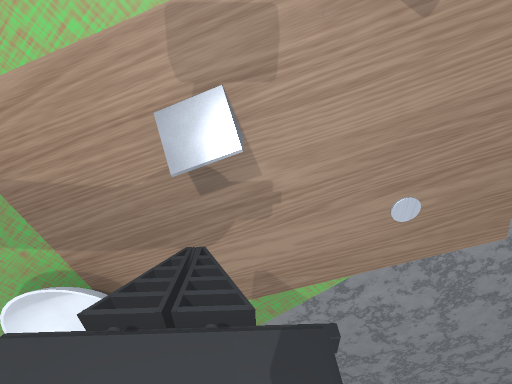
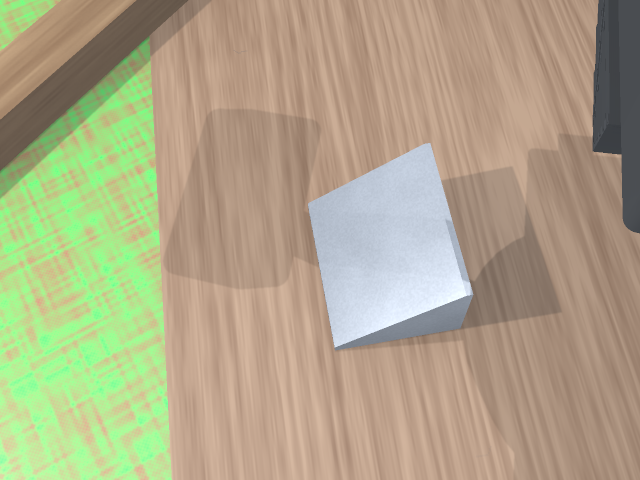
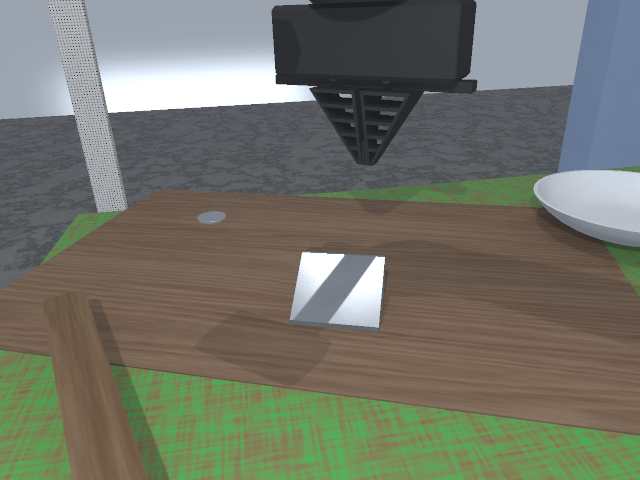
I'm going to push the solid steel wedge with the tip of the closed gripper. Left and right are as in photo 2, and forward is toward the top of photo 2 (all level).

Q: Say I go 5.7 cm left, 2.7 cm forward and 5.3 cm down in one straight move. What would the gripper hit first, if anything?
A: Nothing
